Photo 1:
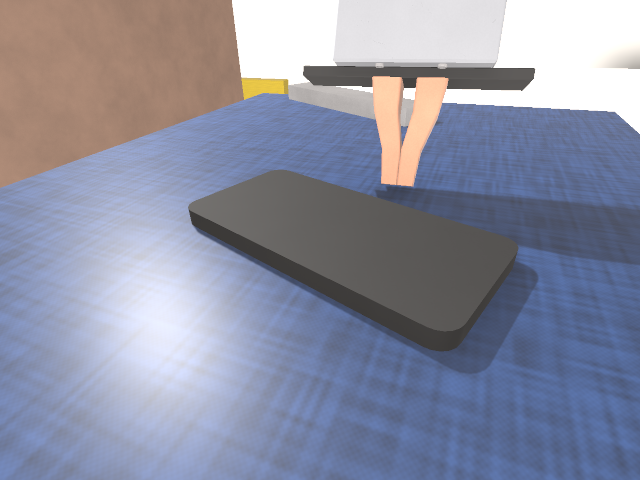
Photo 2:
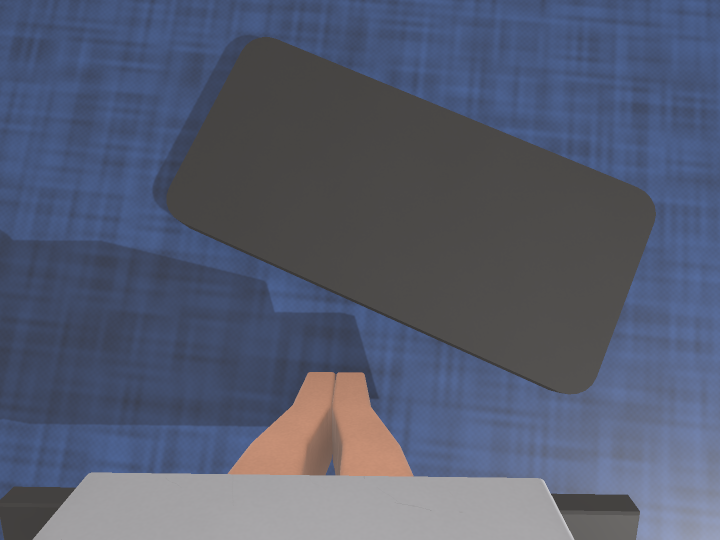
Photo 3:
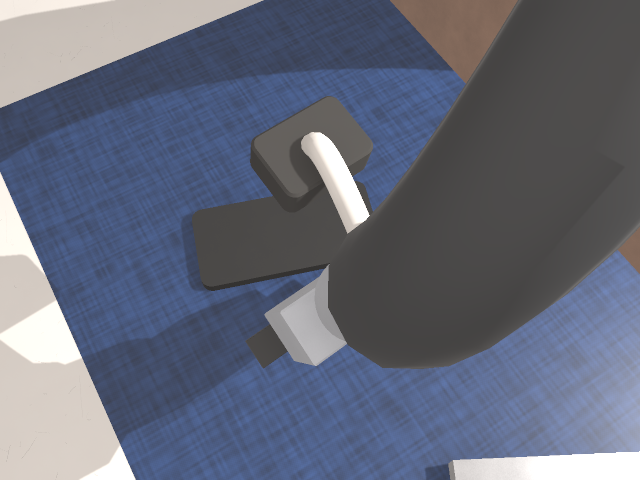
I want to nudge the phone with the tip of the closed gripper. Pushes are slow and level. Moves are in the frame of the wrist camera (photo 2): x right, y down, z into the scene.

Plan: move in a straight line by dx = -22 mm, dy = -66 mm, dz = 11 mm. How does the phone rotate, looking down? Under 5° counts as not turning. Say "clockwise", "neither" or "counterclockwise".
clockwise

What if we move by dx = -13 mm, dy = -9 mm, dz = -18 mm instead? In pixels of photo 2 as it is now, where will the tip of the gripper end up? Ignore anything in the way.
(287, 382)

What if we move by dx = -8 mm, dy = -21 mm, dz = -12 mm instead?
(308, 338)
